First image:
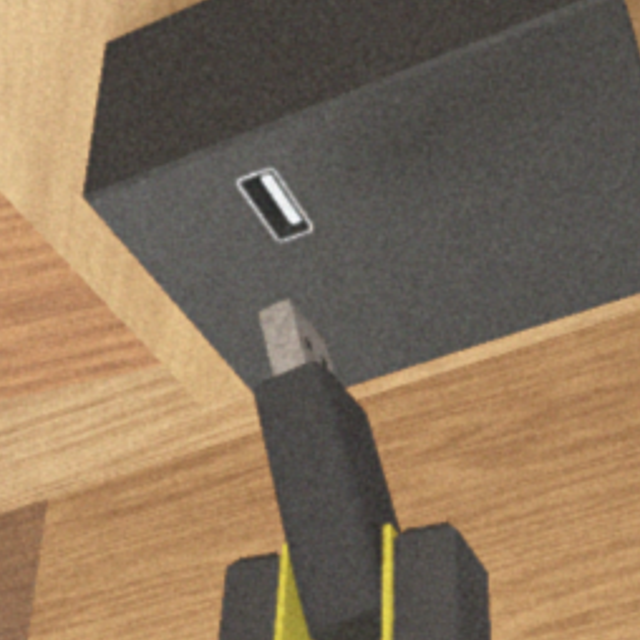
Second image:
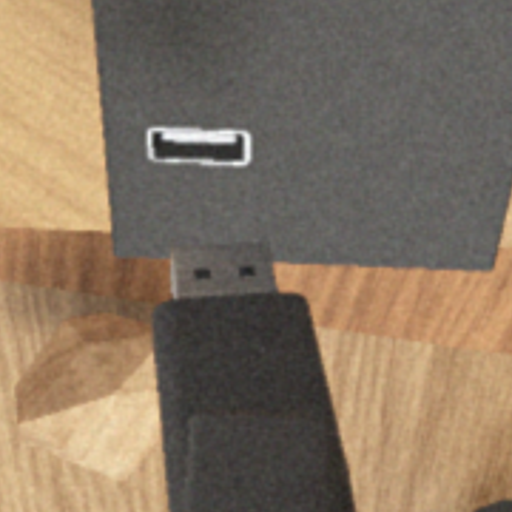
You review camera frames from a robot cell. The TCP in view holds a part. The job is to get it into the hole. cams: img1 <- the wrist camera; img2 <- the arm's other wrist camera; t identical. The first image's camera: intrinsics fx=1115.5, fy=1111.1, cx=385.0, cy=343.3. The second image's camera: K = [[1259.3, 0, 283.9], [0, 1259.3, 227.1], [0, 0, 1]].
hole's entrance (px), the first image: (275,205)
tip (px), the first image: (292,325)
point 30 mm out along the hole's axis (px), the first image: (278,369)
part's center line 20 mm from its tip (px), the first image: (325,454)
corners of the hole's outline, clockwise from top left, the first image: (237,181), (271,168), (312,229), (279,240)
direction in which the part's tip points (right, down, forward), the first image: [-0.25, -0.80, 0.55]
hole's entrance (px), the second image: (198,146)
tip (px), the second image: (218,256)
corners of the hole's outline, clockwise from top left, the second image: (150,129), (246,133), (246,162), (152,158)
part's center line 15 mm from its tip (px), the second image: (233,341)
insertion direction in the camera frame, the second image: [0.02, -0.72, 0.69]
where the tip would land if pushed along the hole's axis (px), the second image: (227,146)
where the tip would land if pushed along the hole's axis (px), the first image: (289,222)
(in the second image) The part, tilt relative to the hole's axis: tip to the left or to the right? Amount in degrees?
left, 9°
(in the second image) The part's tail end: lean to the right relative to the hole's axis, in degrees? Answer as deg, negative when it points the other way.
9
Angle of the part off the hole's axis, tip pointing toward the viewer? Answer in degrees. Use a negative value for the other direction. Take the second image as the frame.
-8
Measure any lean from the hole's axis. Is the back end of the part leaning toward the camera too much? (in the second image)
Yes
